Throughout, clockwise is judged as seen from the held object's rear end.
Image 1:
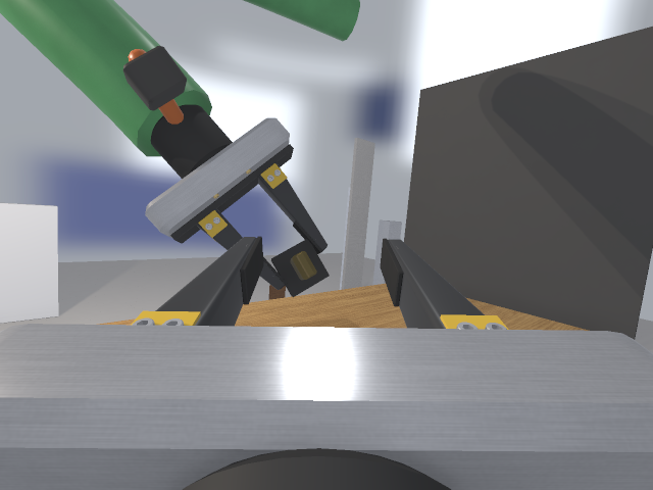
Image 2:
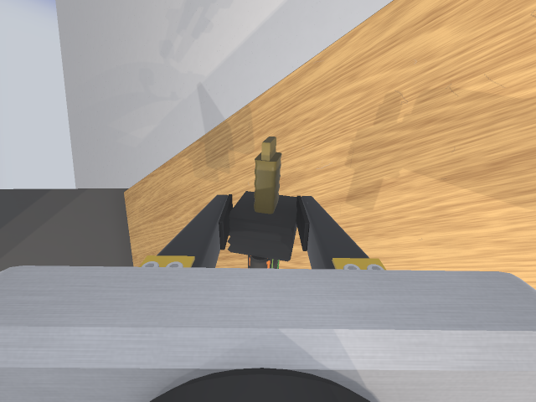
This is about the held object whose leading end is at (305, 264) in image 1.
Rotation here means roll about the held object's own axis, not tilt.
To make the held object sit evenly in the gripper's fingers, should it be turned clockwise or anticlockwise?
clockwise
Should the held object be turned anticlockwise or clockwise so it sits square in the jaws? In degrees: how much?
clockwise, 12°
